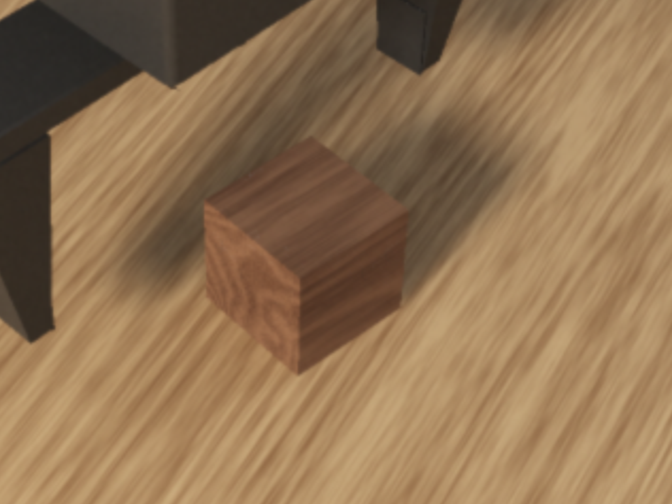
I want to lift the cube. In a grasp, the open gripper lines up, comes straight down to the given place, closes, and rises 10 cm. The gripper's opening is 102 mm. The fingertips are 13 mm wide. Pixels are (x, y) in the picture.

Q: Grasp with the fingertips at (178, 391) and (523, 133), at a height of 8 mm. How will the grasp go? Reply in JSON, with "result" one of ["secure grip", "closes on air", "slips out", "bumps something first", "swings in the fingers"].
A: {"result": "secure grip"}
